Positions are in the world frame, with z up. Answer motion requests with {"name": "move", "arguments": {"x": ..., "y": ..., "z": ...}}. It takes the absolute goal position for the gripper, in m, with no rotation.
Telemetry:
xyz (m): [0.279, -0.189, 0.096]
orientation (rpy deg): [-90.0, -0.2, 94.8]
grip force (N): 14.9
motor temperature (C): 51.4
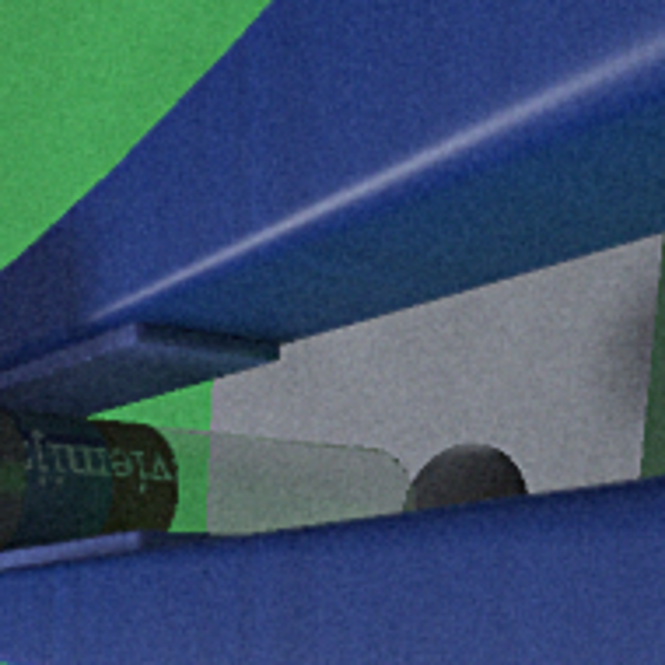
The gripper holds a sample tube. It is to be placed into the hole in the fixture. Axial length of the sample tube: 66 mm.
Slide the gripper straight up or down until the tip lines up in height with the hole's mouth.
{"name": "move", "arguments": {"x": 0.279, "y": -0.189, "z": 0.076}}
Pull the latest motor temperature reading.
51.4 C
